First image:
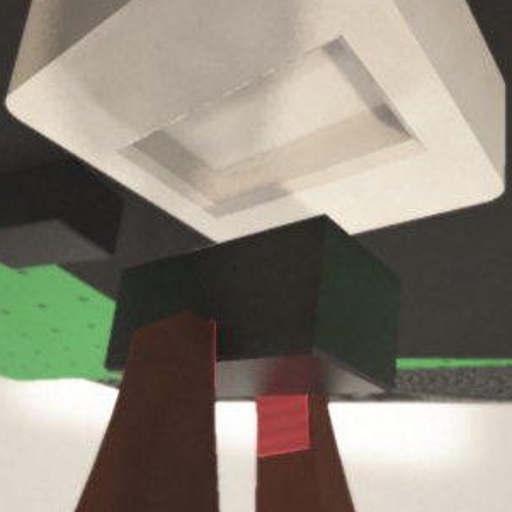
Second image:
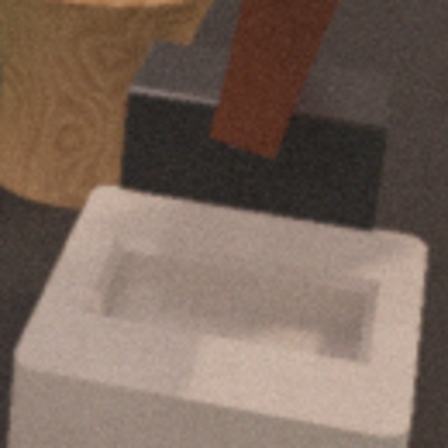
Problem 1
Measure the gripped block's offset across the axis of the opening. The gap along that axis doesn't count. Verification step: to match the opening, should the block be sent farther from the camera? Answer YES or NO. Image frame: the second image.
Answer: YES

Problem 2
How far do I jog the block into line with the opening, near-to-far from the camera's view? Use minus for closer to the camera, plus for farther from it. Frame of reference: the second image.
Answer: +1 mm

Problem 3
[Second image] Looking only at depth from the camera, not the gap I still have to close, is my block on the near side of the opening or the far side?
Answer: It's on the near side.
